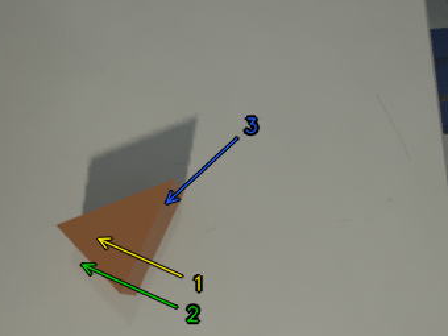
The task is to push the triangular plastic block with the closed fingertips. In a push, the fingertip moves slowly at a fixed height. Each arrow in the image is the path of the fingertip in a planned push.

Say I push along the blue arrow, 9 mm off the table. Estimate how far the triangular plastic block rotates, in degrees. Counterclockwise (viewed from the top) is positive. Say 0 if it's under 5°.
0
